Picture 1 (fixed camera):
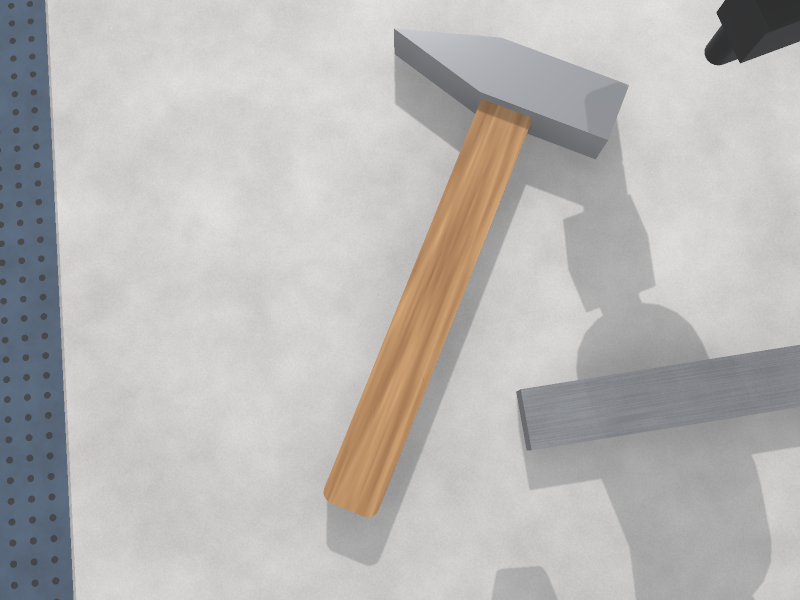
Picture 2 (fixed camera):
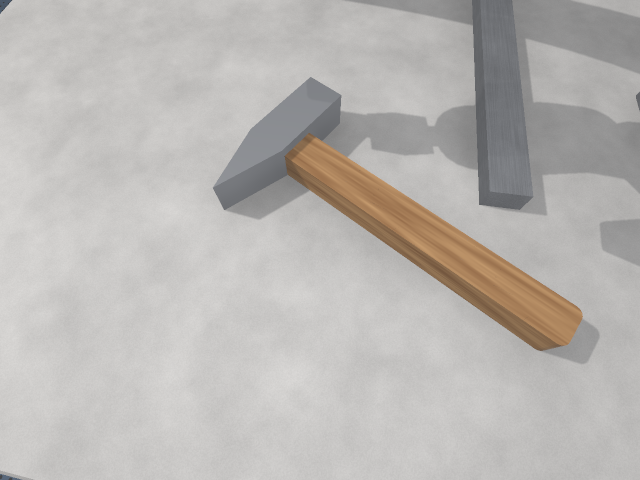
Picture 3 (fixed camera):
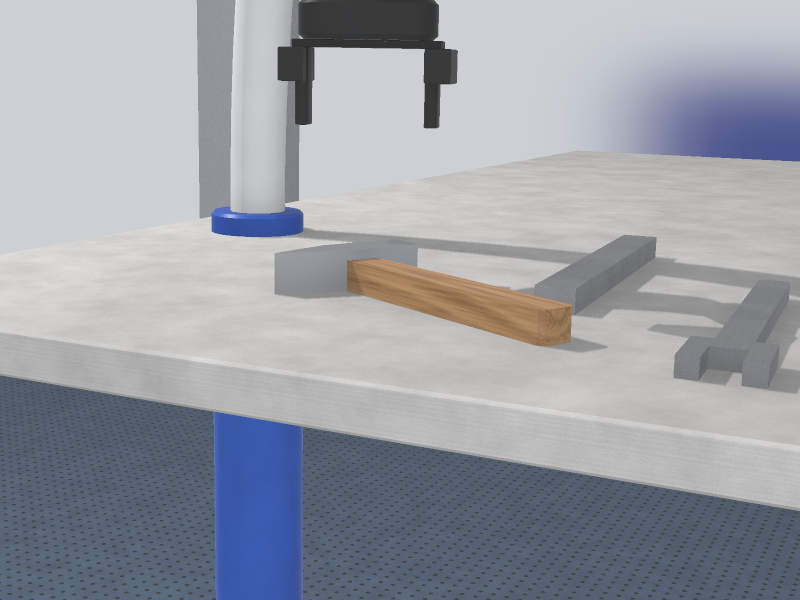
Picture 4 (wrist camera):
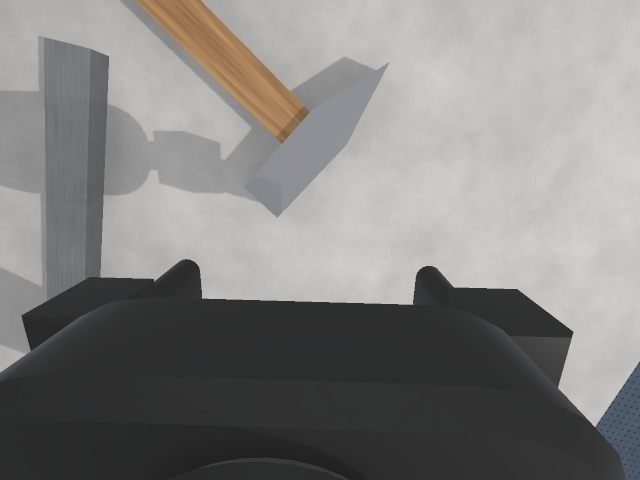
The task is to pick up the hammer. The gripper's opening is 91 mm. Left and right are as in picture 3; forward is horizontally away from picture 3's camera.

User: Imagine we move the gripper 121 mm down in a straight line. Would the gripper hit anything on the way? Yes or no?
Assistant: Yes
